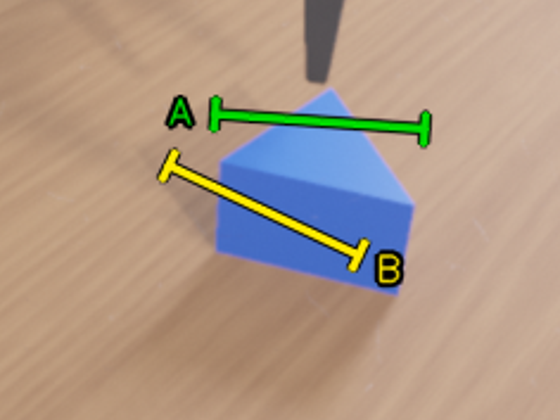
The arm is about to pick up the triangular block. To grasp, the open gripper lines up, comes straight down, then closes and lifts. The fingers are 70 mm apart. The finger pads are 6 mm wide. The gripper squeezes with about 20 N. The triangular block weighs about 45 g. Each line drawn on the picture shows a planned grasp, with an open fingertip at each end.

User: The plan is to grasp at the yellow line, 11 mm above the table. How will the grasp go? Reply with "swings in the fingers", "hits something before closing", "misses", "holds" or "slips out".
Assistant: hits something before closing
